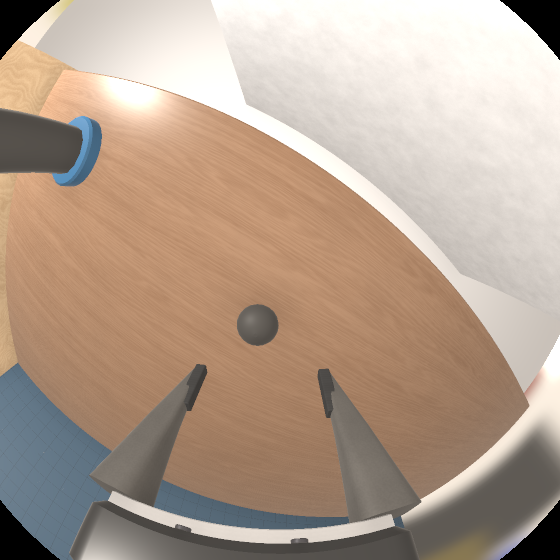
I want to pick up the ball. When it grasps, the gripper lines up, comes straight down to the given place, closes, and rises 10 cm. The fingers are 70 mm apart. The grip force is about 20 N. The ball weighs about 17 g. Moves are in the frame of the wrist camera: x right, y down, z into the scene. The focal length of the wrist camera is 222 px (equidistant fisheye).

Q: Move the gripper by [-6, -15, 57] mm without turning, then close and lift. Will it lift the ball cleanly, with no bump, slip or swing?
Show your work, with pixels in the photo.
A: Open fingertips: [219, 327] and [300, 330]
Their height above the table: 32 mm
Way in: clear.
The fingers overlap it by 6 mm from their tips.
They meet a corner or a slope.
That's too steep for friction to hold.
Answer: No

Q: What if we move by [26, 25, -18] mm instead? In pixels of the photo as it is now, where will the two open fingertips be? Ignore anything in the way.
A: [244, 420] and [360, 417]

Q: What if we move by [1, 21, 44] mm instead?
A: [226, 371] and [309, 374]

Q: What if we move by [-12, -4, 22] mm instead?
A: [200, 350] and [296, 355]

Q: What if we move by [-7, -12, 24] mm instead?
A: [207, 340] and [303, 344]

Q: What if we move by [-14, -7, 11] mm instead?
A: [192, 352] and [293, 357]

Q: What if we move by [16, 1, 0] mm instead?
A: [231, 372] and [342, 373]

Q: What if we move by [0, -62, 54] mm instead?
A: [224, 273] and [308, 274]
